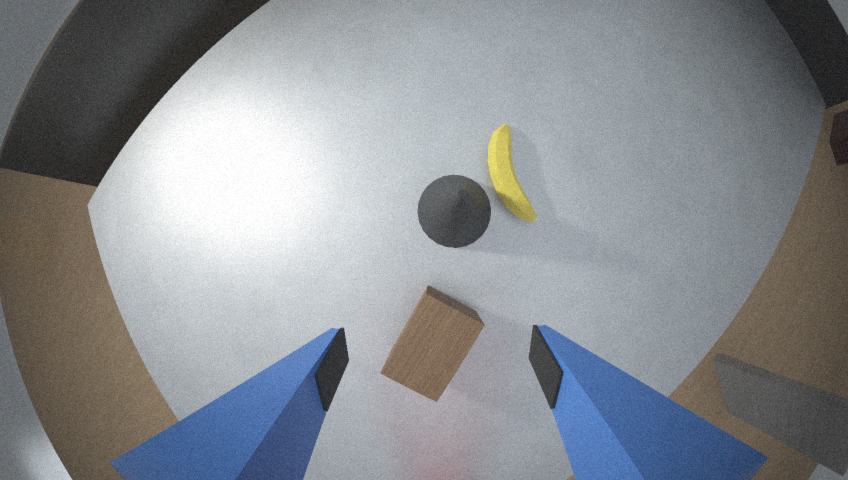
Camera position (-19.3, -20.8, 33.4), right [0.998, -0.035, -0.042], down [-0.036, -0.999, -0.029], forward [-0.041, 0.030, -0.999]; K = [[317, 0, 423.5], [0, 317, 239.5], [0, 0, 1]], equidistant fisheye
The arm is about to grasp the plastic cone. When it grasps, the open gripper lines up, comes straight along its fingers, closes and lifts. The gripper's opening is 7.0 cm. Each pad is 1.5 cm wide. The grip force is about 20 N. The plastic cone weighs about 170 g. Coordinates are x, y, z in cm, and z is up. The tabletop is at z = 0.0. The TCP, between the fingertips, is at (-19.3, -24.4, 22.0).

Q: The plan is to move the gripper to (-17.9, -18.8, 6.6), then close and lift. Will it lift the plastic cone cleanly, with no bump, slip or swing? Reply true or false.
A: false

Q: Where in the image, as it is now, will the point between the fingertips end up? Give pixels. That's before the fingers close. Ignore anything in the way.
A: (452, 225)

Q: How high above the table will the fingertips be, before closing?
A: 6.6 cm

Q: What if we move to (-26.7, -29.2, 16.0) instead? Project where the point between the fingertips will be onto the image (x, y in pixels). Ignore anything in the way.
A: (320, 387)

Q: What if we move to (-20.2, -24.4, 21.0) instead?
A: (416, 339)
